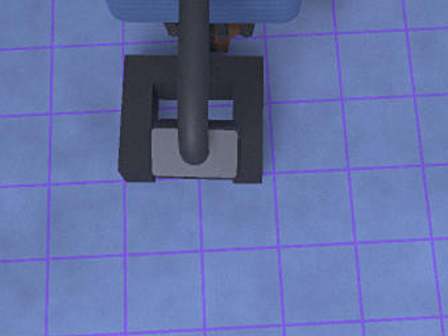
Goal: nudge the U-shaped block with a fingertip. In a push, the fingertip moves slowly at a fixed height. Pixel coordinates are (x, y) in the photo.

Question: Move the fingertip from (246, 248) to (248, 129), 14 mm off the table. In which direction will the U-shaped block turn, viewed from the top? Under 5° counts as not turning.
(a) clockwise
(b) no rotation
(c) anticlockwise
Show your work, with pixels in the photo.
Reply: In the photo, it goes mostly up.
The center of mass is at (194, 109).
The push's line passes right of the center of mass.
Pushing up, right of the center of mass, turns it counterclockwise.
Answer: c
